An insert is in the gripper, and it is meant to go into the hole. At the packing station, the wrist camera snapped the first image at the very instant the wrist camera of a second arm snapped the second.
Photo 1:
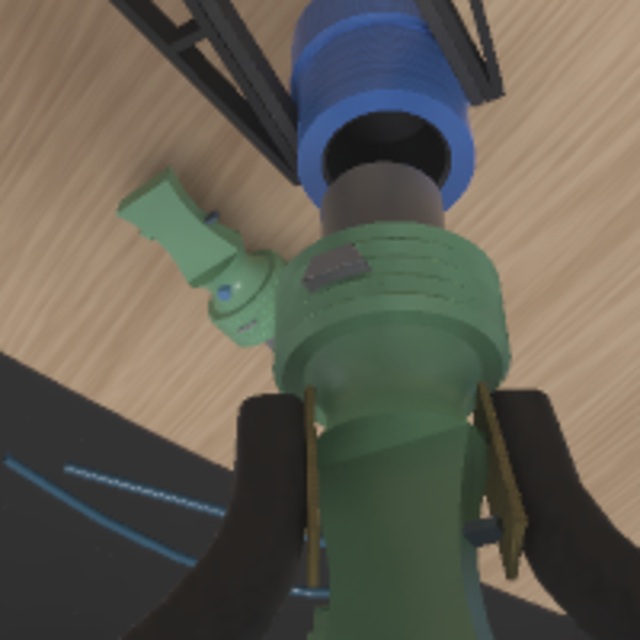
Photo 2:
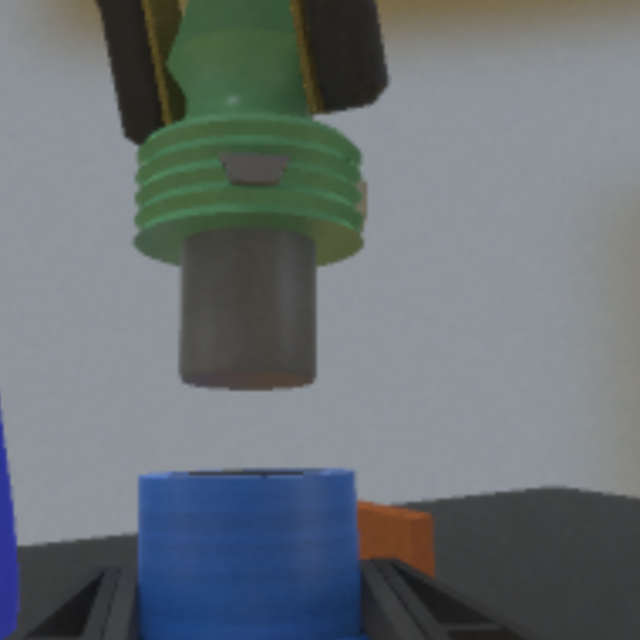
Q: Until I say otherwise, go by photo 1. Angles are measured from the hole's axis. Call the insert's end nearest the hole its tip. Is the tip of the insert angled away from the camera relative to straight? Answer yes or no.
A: no

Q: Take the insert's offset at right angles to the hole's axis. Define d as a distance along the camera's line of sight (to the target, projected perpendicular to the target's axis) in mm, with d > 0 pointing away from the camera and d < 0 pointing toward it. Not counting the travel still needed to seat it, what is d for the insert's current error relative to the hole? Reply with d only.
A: -1.5

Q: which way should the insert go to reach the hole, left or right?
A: right
